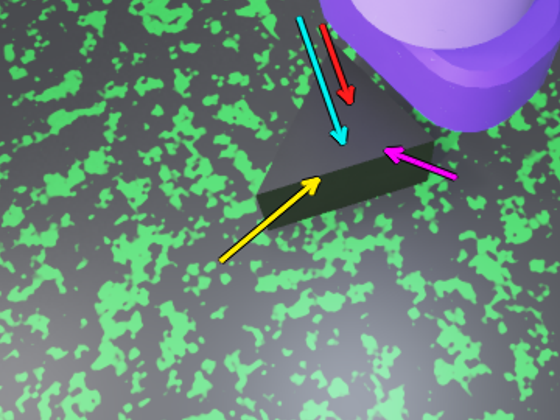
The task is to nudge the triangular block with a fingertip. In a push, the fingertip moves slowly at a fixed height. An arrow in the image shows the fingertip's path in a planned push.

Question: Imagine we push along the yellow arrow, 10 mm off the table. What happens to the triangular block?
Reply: It slides along with almost no turn.
